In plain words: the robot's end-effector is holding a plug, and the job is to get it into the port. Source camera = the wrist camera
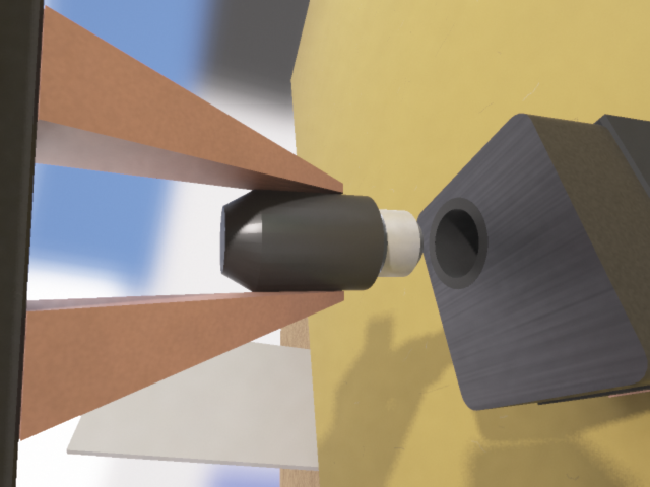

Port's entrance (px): (455, 243)
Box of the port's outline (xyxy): [435, 208, 479, 277]
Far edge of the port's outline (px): (435, 242)
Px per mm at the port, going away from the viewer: 2.5
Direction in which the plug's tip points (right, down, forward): [0.95, 0.02, 0.31]
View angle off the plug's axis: 59°
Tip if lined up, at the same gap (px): (423, 242)
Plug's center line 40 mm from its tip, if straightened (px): (260, 240)
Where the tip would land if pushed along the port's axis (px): (441, 244)
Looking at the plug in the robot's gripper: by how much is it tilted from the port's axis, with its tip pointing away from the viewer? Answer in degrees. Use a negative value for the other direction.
0
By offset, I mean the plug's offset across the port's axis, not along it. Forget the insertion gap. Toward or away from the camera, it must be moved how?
Toward the camera
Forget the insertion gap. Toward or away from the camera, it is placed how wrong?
Too far away from the camera
